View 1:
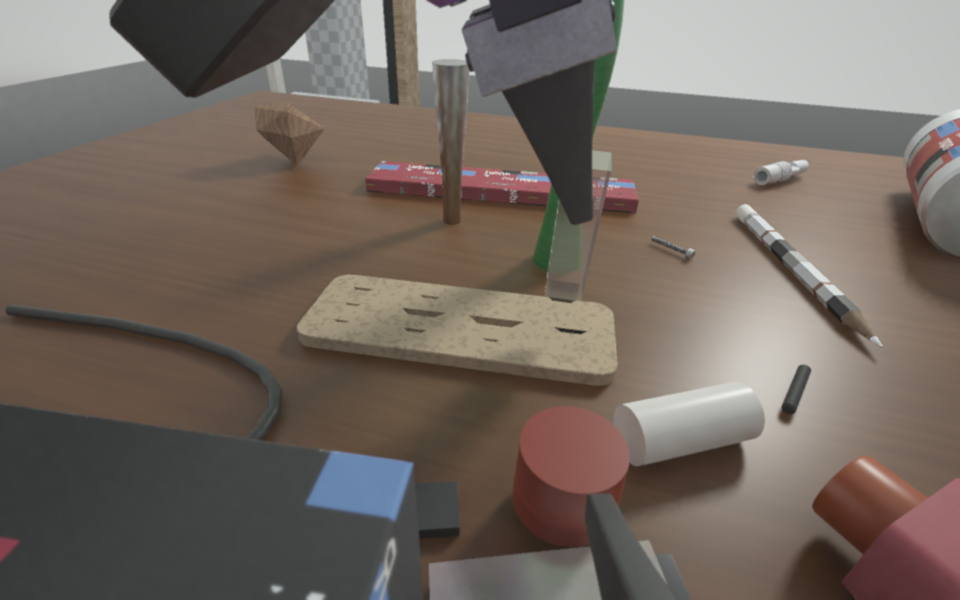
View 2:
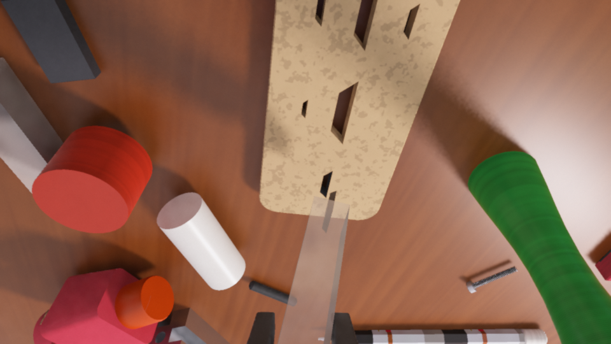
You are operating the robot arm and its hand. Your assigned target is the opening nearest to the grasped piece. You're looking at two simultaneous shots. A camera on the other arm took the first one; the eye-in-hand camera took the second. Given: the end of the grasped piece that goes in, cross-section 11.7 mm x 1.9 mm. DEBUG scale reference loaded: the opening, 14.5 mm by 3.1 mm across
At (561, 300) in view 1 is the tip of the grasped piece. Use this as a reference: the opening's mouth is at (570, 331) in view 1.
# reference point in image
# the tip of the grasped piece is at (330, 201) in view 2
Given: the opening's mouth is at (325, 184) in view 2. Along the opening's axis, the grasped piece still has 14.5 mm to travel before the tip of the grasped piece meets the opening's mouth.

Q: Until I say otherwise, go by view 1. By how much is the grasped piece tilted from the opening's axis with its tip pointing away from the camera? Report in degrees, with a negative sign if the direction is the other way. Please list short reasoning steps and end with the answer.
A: Tip at (561, 300)
30 mm back along its center line: (572, 242)
If it were straight, that would be at (570, 234)
The difference has a component of 6.5 px towards the camera
At about 1.21 px/mm, that's 6.5 / 1.21 = 5.4 mm
Its tail end leans asin(5.4 / 30) = 10° that way, so its tip points away from the camera
So: 10

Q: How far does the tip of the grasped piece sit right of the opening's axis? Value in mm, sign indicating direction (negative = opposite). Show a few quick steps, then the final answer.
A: Tip at (561, 300), opening at (570, 331)
Gap along the axis ≈ 14.5 mm
Pushed straight in, it lands at (557, 329)
Its miss has a component of 13.4 px left
Scale that way ≈ 2.4 px/mm
Offset = 13.4 / 2.4 = 5.6 mm
So: -5.6

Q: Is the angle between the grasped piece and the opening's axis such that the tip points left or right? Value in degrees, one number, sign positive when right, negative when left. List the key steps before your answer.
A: Tip at (561, 300)
30 mm back along its center line: (572, 242)
If it were straight, that would be at (570, 234)
The difference has a component of 3.1 px right
At about 2.74 px/mm, that's 3.1 / 2.74 = 1.1 mm
Its tail end leans asin(1.1 / 30) = 2° that way, so its tip points left
So: -2

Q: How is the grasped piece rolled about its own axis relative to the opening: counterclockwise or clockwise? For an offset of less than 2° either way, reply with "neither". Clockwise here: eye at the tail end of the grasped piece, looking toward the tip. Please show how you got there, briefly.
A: Across its tip, its midline runs from (548, 298) to (574, 302)
Matched to the opening, that would run from (548, 298) to (574, 302)
So it's rolled about 0°
So: neither

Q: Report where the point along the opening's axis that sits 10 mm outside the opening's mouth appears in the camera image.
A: (573, 311)

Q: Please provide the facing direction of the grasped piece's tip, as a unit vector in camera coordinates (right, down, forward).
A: [-0.02, 0.71, 0.70]

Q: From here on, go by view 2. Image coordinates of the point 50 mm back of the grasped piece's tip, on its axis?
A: (302, 341)

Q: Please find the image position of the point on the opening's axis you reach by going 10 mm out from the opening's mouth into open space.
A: (326, 202)

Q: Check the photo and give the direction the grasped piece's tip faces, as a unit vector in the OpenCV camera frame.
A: [0.18, -0.64, 0.75]

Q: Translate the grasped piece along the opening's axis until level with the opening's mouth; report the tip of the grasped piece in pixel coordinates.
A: (329, 173)
